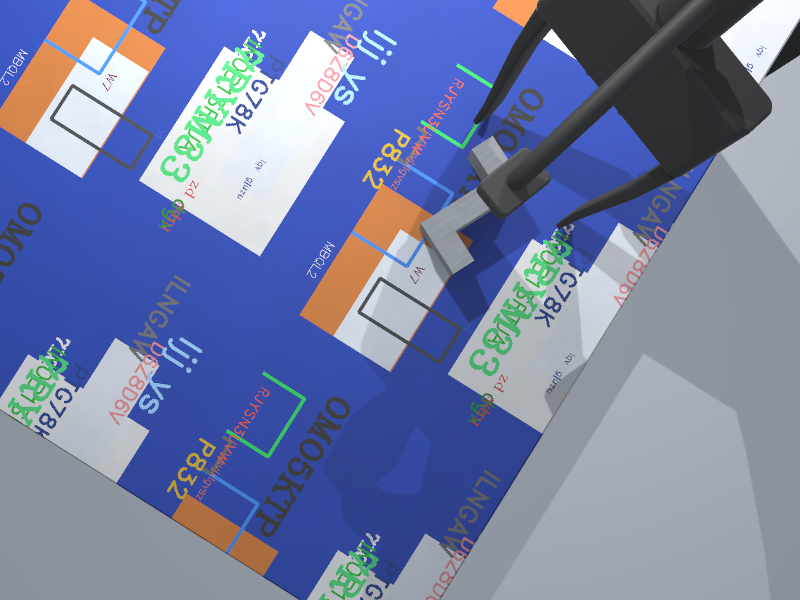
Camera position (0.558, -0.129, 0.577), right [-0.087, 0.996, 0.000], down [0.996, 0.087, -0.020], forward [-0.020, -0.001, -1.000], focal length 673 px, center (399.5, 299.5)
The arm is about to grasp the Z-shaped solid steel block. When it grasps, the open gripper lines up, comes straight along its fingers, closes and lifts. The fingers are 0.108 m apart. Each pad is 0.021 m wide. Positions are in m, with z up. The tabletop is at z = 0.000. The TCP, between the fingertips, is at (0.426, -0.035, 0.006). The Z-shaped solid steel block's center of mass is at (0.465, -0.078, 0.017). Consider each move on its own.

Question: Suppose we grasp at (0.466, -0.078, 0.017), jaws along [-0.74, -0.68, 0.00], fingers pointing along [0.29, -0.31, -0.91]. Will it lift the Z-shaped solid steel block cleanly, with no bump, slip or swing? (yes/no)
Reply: yes

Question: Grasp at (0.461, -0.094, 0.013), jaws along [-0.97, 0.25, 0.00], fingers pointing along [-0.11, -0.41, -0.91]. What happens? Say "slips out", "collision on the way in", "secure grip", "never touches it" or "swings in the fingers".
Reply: collision on the way in

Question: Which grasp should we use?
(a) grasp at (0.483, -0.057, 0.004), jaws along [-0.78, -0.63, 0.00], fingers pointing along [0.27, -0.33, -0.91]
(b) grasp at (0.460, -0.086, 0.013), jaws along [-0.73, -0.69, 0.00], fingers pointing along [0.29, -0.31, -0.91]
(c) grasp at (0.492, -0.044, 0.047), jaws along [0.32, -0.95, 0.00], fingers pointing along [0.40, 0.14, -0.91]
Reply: (b)

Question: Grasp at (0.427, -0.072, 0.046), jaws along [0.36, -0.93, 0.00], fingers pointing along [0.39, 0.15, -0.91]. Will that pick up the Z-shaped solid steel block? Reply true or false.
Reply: false
